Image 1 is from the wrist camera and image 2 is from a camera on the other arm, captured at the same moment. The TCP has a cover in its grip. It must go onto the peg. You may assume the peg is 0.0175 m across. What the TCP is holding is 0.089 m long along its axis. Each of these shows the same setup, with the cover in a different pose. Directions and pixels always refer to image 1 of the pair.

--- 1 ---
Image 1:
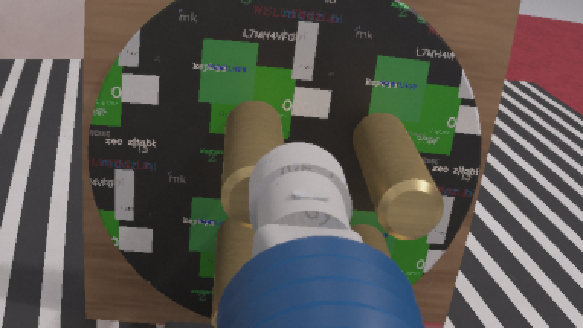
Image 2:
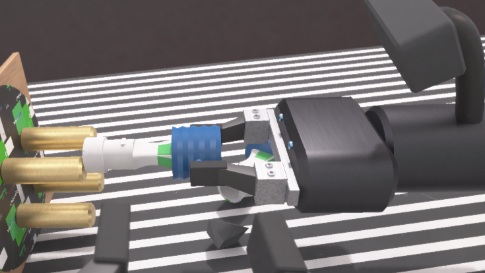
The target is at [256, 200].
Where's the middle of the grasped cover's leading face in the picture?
[297, 187]
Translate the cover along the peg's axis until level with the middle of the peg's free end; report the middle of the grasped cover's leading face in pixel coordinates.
[297, 186]
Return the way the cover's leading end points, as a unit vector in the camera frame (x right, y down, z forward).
[-0.04, -0.49, 0.87]

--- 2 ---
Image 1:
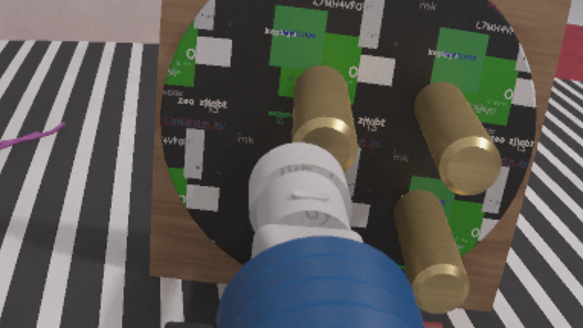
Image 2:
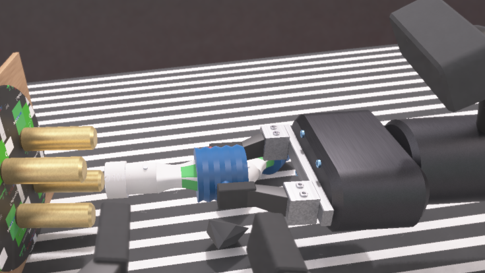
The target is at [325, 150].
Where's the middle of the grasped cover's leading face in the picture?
[297, 187]
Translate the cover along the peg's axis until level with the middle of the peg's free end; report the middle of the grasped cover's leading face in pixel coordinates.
[297, 162]
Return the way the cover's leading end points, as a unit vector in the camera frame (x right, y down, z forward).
[-0.04, -0.49, 0.87]

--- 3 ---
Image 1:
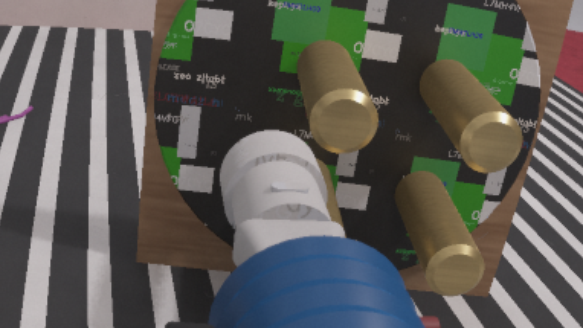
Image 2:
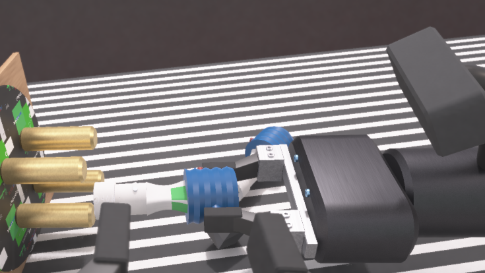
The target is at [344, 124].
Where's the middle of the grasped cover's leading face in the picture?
[268, 174]
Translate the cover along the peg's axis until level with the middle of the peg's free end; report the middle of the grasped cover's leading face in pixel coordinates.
[267, 160]
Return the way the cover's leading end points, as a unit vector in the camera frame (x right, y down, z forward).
[-0.14, -0.53, 0.83]

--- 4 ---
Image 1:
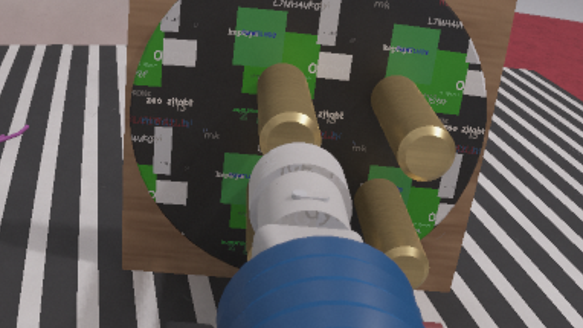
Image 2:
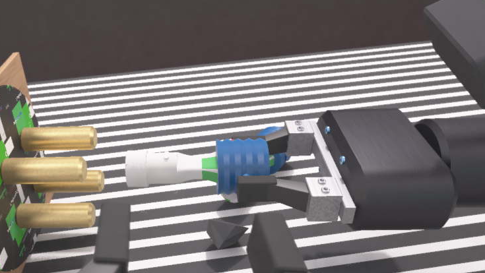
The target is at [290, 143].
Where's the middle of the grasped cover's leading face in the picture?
[297, 187]
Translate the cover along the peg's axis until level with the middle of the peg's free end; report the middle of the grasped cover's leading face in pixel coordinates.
[290, 143]
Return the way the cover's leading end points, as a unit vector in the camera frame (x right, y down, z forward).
[-0.04, -0.49, 0.87]

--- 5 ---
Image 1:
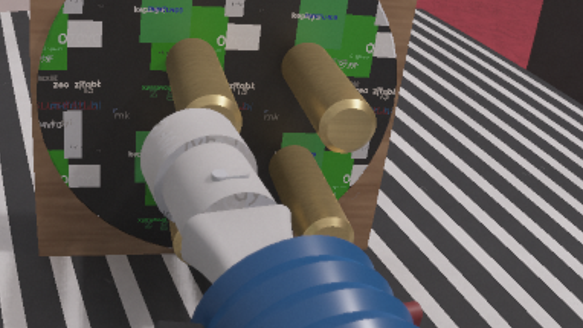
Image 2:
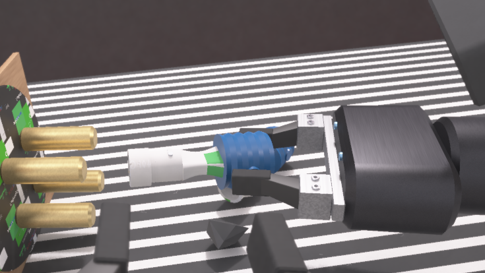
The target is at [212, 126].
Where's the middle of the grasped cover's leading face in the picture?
[189, 152]
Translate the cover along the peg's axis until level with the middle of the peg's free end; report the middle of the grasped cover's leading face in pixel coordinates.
[177, 100]
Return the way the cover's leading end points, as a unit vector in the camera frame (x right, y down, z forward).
[-0.38, -0.59, 0.71]

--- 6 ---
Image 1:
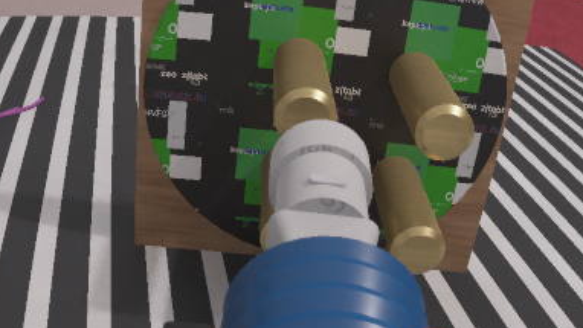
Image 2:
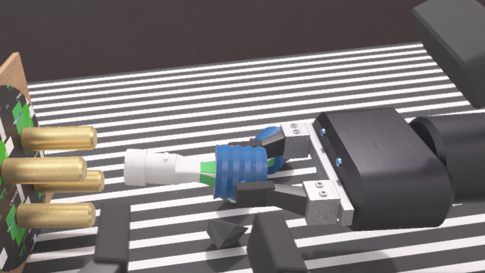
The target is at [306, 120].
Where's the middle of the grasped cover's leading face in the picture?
[319, 163]
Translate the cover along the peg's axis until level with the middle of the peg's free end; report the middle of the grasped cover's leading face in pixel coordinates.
[313, 120]
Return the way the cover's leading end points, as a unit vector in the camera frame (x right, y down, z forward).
[0.03, -0.57, 0.82]
